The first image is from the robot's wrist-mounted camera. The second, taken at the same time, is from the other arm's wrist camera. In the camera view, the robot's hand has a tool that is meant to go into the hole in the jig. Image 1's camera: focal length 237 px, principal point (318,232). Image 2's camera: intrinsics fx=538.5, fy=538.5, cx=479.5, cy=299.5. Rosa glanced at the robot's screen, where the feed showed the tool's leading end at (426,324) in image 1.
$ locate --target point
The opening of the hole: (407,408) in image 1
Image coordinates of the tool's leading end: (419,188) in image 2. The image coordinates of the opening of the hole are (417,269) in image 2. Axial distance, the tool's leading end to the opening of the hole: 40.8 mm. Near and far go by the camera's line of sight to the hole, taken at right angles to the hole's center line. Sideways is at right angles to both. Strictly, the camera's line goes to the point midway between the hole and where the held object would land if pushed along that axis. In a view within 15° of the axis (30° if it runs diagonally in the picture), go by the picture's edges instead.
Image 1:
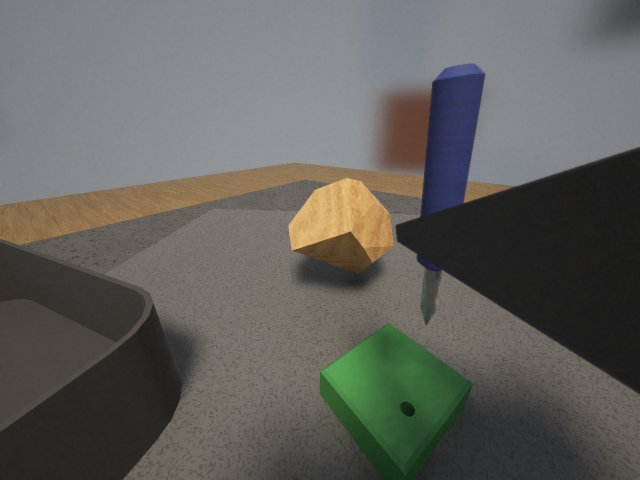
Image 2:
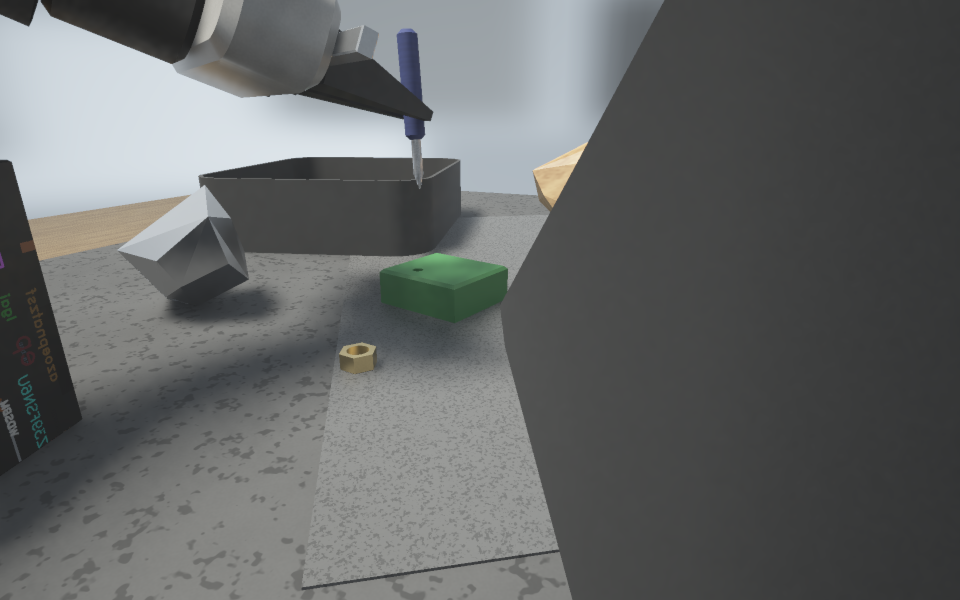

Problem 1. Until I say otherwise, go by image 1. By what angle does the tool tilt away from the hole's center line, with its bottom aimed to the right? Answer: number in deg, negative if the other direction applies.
+4
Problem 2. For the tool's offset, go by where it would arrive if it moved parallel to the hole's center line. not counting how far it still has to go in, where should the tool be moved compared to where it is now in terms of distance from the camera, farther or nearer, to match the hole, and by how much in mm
nearer, 2.3 mm
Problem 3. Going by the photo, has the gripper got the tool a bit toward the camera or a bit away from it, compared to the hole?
A bit away from the camera, 2.3 mm.
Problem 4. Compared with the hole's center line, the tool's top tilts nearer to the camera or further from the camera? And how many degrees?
nearer, 4 degrees
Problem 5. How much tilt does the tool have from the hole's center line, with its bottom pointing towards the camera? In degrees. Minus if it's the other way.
-4
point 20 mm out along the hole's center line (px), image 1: (415,373)
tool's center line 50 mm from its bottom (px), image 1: (446,169)
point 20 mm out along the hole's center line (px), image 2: (416,231)
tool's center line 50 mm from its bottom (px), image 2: (410,78)
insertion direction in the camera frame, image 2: [0.00, 0.94, 0.33]
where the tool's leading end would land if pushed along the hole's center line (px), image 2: (422,269)
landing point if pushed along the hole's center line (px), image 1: (408,402)
